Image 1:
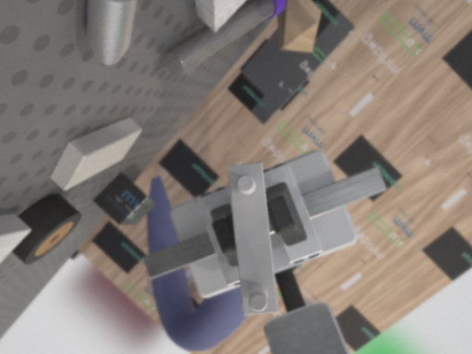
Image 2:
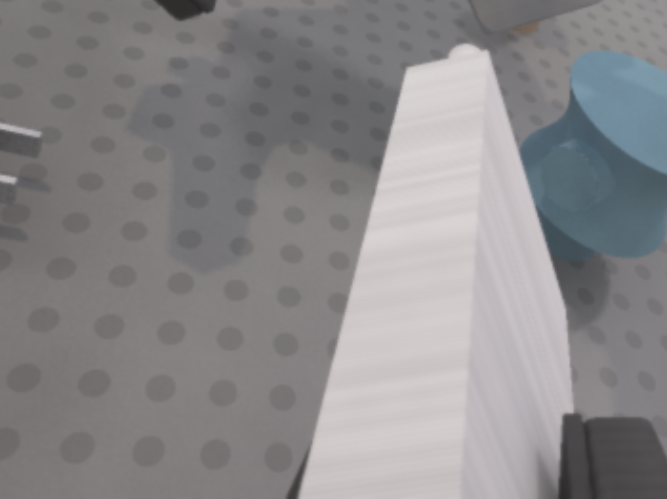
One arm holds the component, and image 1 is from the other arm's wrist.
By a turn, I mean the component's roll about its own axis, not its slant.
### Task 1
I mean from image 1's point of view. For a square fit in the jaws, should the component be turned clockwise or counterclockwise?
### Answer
Counterclockwise
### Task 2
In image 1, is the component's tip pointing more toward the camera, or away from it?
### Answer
Toward
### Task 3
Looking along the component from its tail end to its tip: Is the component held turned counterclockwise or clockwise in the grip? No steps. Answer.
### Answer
Counterclockwise
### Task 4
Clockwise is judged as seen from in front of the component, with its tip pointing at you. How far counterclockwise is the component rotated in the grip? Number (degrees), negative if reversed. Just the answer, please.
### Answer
-15
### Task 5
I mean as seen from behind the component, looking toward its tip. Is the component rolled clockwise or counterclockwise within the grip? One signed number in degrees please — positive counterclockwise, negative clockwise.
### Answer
15
